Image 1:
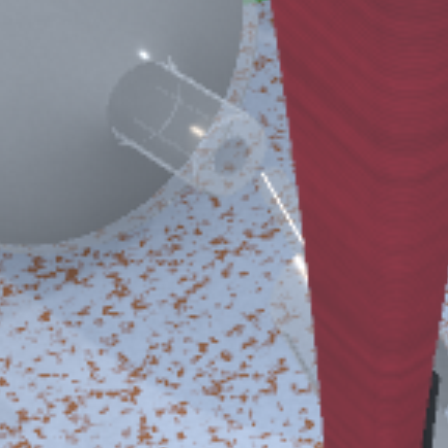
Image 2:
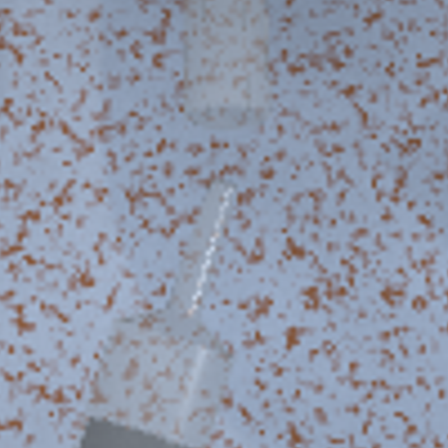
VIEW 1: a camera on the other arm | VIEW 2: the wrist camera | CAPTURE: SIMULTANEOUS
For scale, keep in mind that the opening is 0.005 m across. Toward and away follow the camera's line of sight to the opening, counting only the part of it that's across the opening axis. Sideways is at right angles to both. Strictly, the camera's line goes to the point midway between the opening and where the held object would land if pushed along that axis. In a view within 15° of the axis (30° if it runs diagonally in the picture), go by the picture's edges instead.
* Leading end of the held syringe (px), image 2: [224, 182]
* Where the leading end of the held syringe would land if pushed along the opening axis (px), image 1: [225, 150]
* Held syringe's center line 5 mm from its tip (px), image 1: [286, 206]
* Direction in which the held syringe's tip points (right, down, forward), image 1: [-0.45, -0.61, 0.65]
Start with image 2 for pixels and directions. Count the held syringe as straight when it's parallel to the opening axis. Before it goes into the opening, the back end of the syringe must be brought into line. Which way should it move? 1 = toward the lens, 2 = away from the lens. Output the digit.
1
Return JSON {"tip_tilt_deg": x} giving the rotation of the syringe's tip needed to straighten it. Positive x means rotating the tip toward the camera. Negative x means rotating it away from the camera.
{"tip_tilt_deg": -6}
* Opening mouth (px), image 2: [227, 118]
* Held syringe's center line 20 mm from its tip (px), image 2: [172, 346]
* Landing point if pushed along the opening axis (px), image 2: [223, 114]
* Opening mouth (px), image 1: [231, 157]
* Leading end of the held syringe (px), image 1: [270, 178]
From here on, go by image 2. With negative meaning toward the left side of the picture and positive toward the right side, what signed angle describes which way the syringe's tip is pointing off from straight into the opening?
+18°
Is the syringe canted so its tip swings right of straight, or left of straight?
Right
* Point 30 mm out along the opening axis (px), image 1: [400, 263]
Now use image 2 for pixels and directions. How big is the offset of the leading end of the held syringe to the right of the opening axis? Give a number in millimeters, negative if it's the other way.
-0.5
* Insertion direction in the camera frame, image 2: [0.01, -1.00, 0.09]
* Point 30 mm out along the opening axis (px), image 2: [230, 368]
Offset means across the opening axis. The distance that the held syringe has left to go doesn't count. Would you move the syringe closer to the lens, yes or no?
No
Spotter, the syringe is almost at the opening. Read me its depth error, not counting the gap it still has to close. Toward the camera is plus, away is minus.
+1.4 mm
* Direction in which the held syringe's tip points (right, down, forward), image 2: [0.31, -0.95, -0.05]
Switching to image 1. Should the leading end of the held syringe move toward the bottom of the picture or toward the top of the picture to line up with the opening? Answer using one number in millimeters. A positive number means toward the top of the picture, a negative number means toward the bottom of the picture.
-0.3
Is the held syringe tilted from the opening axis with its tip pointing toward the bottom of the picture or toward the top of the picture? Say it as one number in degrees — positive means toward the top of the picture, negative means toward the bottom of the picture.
+19
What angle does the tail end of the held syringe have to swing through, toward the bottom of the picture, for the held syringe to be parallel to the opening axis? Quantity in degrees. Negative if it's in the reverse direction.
-19
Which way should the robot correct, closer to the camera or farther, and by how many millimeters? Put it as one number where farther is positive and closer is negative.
+1.4 mm
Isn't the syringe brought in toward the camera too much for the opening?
Yes
